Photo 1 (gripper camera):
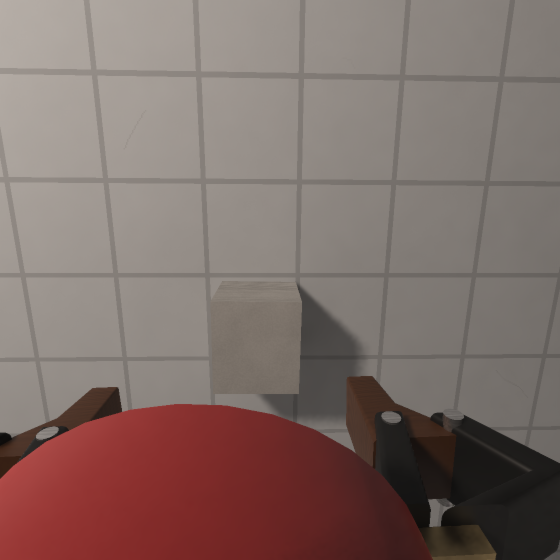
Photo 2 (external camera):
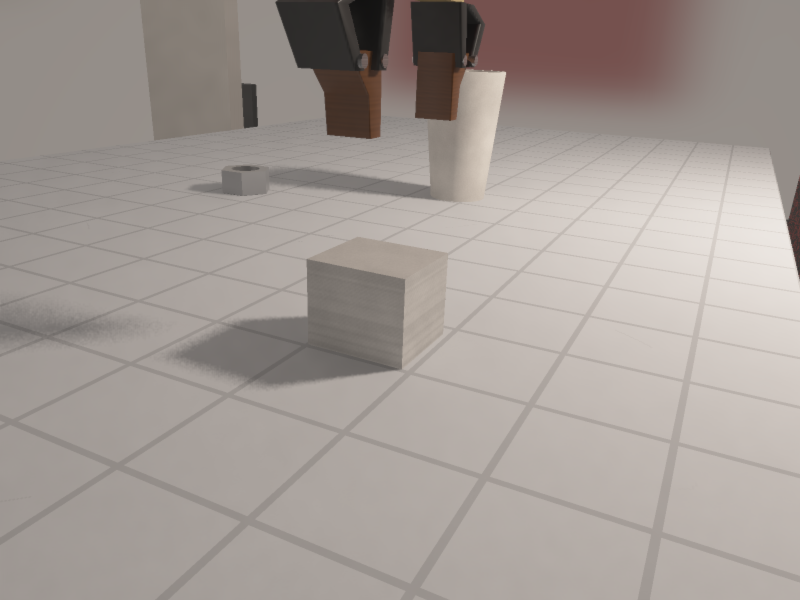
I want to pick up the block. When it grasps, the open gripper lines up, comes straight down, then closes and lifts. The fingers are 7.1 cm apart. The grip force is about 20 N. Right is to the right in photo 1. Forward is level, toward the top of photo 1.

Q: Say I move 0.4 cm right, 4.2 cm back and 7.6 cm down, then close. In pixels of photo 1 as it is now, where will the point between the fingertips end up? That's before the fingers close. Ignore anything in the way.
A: (257, 393)

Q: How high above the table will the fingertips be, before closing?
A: 2.0 cm

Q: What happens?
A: The fingers miss it, and close on air.
